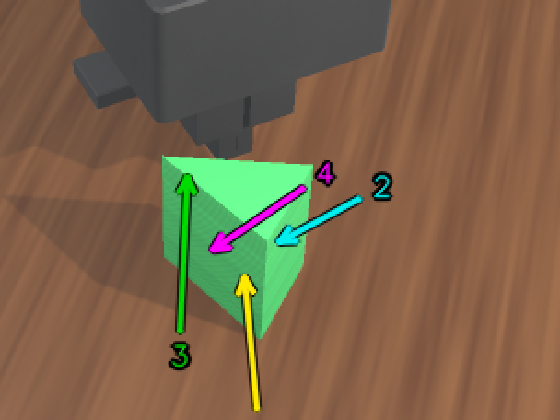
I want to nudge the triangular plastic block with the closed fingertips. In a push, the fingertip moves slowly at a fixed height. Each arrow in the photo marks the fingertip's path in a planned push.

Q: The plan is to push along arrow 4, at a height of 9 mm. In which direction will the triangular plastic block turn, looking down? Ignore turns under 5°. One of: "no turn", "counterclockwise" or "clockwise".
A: counterclockwise
